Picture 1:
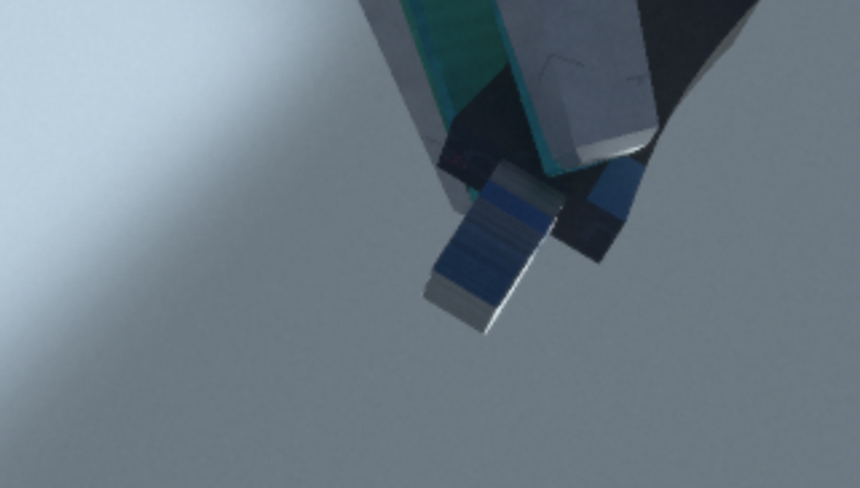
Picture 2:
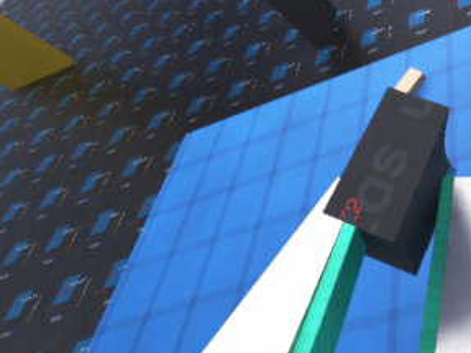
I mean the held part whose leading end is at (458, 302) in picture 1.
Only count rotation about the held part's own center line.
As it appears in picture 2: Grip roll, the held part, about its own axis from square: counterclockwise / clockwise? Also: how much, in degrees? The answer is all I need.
clockwise, 19 degrees
